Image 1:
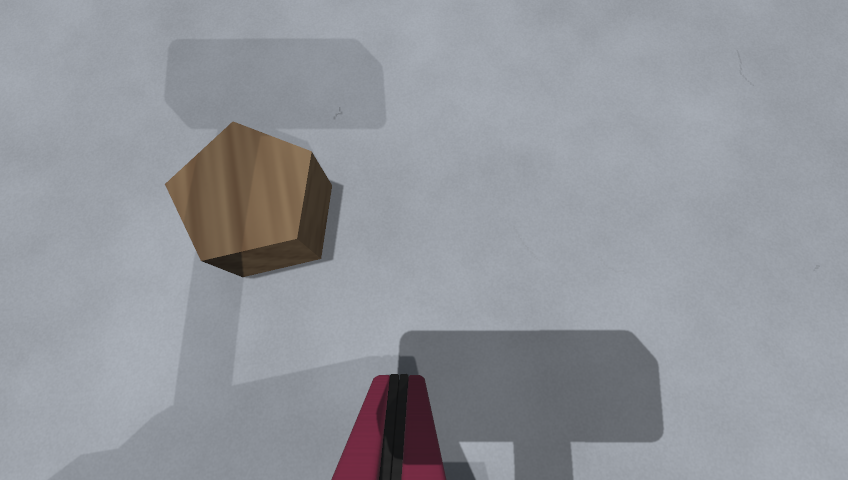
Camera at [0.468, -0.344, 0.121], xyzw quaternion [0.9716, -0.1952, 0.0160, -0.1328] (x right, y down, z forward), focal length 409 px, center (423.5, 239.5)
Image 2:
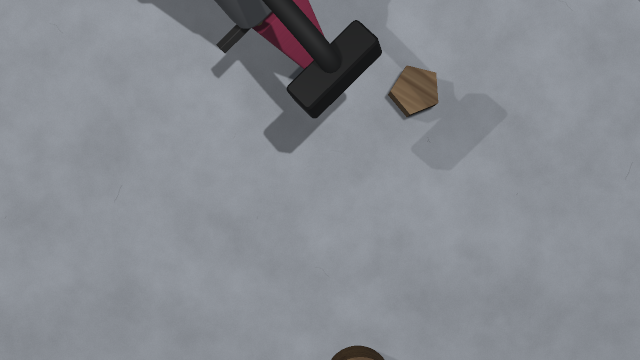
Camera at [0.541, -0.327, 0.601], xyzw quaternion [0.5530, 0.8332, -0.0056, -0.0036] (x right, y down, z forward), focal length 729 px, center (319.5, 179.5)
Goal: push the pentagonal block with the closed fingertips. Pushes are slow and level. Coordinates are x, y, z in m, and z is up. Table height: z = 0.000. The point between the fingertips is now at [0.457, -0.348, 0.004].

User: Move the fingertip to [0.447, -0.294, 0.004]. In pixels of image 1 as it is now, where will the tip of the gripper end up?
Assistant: [302, 223]

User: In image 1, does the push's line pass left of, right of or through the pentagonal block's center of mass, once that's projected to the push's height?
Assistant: Right of it

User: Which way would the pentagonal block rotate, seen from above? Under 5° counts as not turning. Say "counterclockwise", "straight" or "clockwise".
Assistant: counterclockwise
